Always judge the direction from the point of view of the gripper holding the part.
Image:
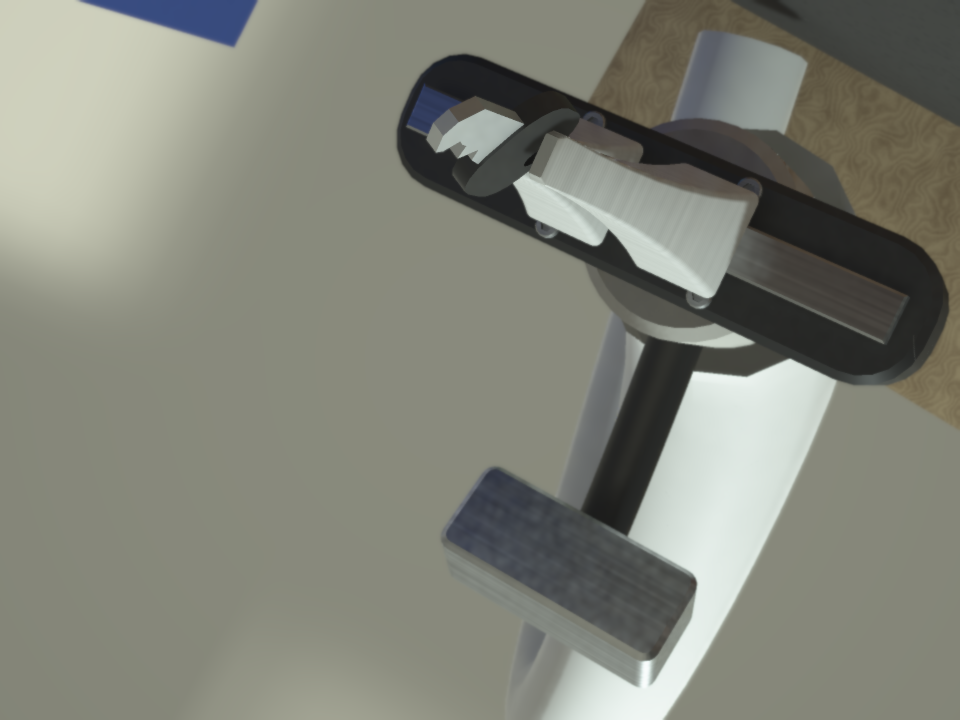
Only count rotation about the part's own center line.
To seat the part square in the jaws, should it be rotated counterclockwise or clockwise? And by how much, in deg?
28 deg clockwise
